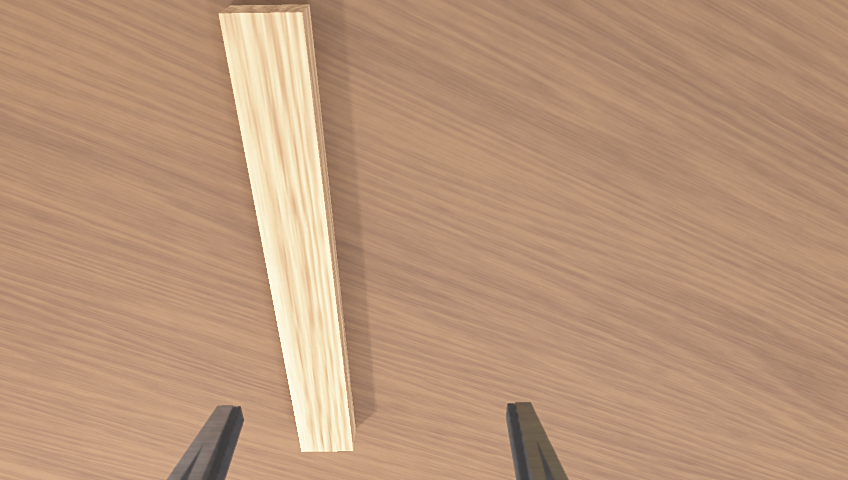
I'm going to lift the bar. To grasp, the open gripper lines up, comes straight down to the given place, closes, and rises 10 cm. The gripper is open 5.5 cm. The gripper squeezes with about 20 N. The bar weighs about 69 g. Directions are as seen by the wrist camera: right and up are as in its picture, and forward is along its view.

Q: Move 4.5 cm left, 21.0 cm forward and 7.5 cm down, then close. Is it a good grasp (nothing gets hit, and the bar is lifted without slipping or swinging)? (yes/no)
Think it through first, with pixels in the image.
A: Open fingertips: (280, 432) and (375, 431)
Their height above the table: 1.2 cm
Way in: clear.
The fingers overlap it by 0.4 cm from their tips.
Width at the pads: 2.9 cm
Once gripped, the pads press on it head-on.
Weight: about 69 g
Center of mass: (304, 274), 10.9 cm horizontally from the middle of where it's gripped
The pads can hold that.
Answer: yes

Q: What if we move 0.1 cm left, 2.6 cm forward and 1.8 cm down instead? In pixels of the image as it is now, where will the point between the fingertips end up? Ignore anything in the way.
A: (378, 452)

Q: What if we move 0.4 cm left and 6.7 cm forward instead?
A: (381, 349)

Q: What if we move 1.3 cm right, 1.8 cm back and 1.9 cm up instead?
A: (436, 335)

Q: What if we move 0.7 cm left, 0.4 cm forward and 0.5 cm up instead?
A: (345, 382)

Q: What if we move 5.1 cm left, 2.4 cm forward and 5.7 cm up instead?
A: (179, 155)

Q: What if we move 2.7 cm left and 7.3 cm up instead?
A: (246, 63)

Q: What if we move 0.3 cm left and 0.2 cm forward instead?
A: (361, 408)
